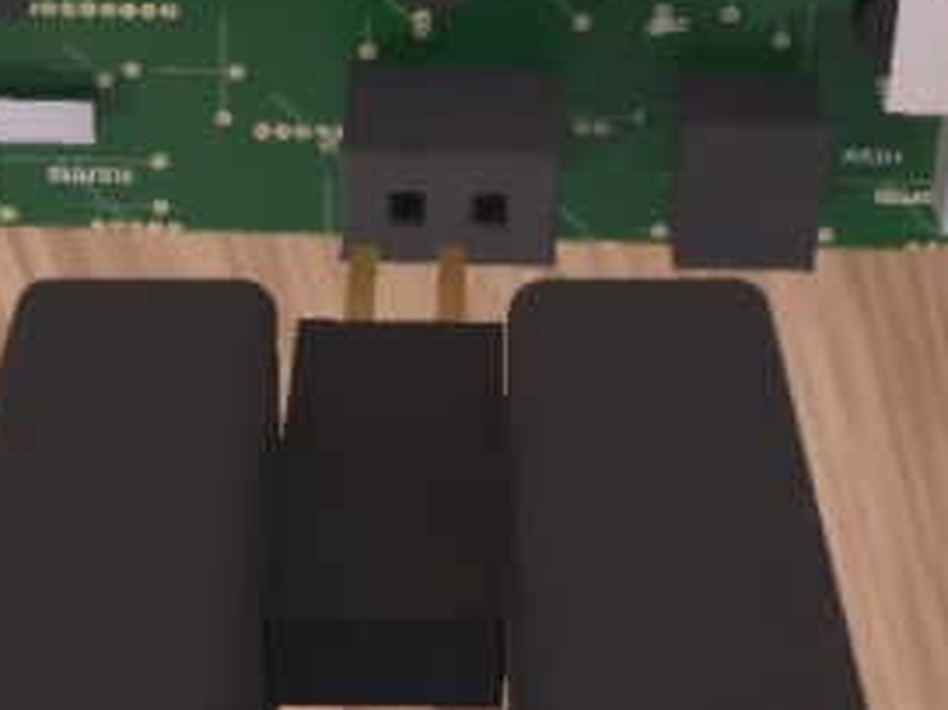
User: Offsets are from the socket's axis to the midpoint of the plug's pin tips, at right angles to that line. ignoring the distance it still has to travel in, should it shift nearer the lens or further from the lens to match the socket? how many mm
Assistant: further from the lens, 2 mm
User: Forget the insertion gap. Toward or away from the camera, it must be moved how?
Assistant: Away from the camera
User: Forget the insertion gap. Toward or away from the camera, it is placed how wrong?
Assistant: Too much toward the camera
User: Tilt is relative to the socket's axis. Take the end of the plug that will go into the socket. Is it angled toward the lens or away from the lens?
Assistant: Toward the lens
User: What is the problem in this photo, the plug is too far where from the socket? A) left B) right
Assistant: A
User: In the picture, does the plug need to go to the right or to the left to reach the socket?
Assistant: It needs to go to the right.
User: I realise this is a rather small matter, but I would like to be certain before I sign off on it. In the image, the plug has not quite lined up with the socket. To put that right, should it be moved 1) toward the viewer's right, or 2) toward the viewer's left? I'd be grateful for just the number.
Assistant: 1
